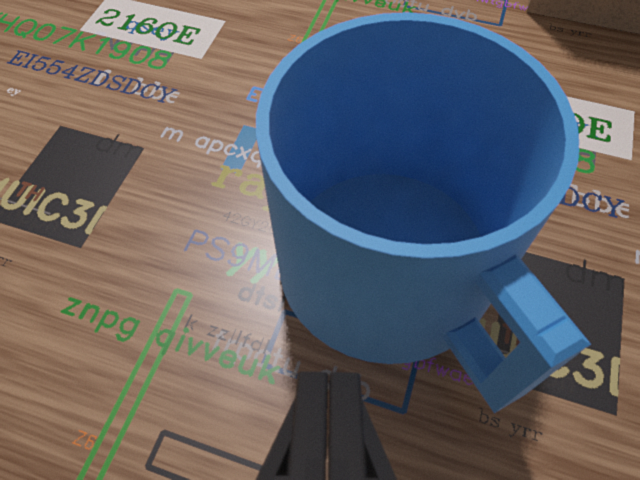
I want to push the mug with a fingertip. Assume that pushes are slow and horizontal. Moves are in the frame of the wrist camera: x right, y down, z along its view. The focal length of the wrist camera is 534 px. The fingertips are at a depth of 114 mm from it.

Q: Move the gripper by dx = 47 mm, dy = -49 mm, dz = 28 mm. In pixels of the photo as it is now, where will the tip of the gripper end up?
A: (503, 175)

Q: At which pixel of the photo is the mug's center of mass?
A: (403, 225)

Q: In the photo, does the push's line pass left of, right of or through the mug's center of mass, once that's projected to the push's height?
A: Right of it

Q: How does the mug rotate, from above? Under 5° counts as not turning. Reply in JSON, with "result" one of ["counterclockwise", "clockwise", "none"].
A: {"result": "counterclockwise"}

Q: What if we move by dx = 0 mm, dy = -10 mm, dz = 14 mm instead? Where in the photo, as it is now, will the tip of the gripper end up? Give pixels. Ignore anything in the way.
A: (327, 333)

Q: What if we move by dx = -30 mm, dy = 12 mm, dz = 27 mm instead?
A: (214, 407)

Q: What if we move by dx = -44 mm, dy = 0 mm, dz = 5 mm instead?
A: (132, 385)

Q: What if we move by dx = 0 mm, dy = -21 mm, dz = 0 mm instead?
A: (328, 294)
